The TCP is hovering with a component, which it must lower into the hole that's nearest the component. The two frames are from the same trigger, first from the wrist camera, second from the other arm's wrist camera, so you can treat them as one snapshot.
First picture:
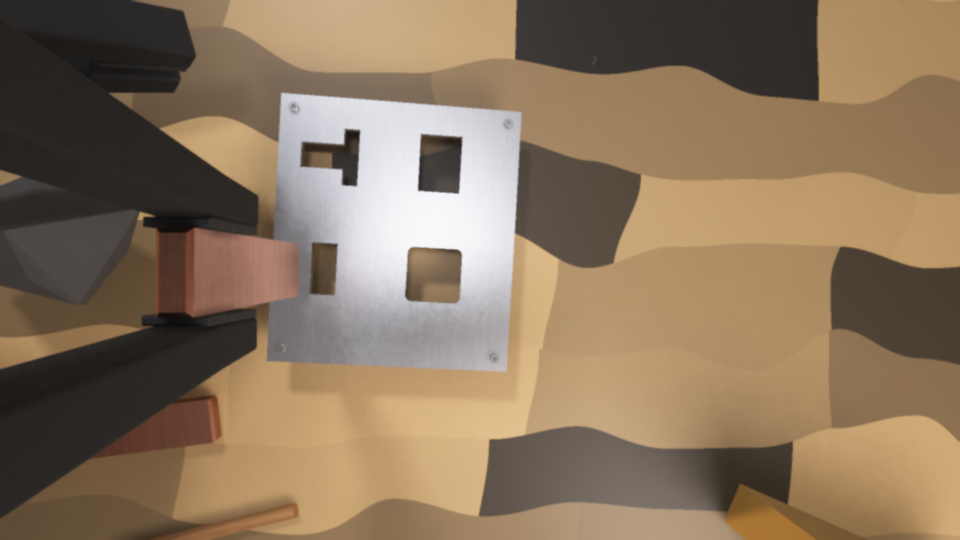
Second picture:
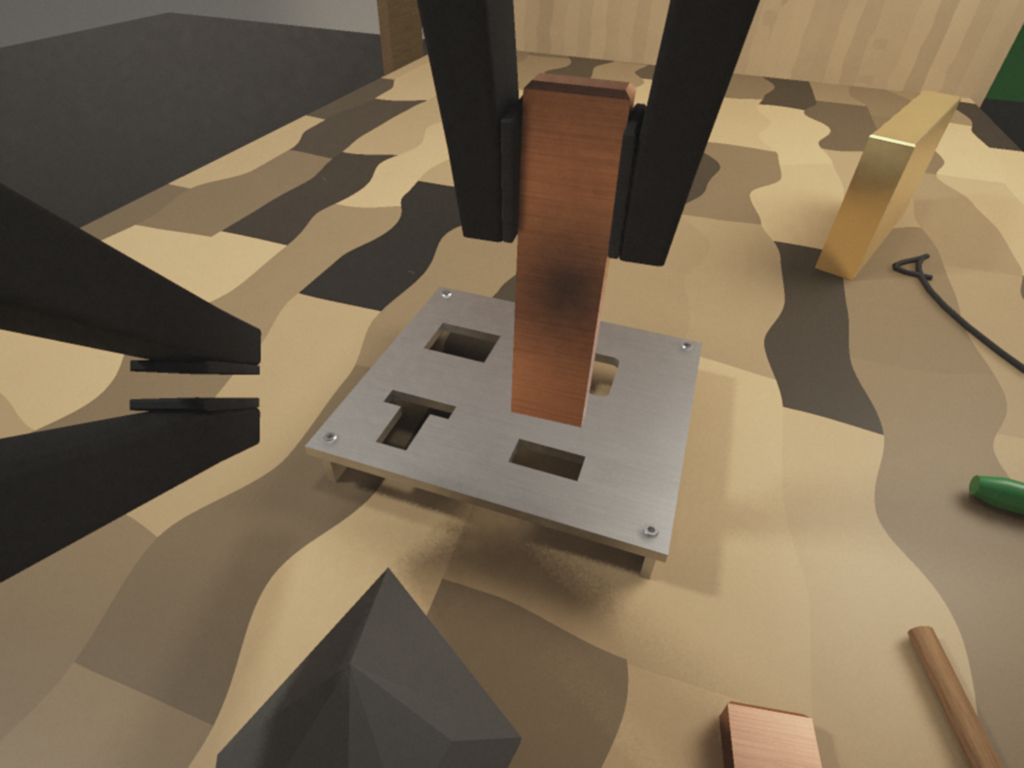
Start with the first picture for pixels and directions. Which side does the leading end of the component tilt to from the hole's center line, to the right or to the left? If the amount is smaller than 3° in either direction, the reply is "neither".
neither

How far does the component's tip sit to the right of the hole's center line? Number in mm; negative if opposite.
-6.8

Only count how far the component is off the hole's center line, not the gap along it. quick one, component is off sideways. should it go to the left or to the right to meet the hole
to the right

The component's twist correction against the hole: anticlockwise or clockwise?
The twist correction is clockwise.

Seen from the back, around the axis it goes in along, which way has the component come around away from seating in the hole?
Counterclockwise
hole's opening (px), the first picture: (323, 268)
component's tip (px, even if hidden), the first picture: (288, 269)
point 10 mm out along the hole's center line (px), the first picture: (317, 268)
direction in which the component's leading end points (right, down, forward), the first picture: [-0.07, -0.01, 1.00]
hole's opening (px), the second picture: (547, 459)
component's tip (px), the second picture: (548, 413)
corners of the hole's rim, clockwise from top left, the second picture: (519, 438), (585, 456), (577, 481), (508, 462)
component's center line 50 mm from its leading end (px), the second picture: (565, 242)
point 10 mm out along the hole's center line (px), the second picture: (549, 436)
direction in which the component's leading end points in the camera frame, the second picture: [-0.03, 0.76, 0.65]
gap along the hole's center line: 25.7 mm
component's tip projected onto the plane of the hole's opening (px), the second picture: (542, 475)
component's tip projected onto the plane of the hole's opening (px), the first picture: (306, 269)
